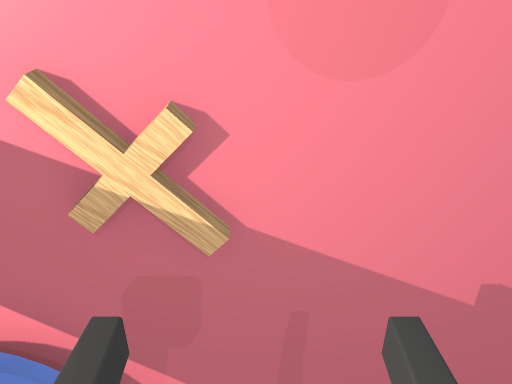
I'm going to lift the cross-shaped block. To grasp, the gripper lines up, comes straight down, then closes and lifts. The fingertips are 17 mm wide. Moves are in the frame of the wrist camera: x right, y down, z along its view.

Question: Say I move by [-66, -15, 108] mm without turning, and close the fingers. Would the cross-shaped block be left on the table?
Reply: Yes

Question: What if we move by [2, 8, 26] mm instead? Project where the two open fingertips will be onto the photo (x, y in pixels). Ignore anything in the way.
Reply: [152, 333] and [367, 333]

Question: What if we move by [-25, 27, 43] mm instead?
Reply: [98, 364] and [291, 364]

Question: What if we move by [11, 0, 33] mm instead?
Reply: [181, 307] and [388, 307]

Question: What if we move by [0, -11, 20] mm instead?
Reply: [143, 286] and [367, 286]

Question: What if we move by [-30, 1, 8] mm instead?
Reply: [42, 331] and [286, 331]

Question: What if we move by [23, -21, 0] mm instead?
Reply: [200, 269] and [459, 269]

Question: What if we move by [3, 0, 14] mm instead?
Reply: [146, 322] and [379, 321]

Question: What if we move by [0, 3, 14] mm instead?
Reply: [138, 332] and [372, 332]
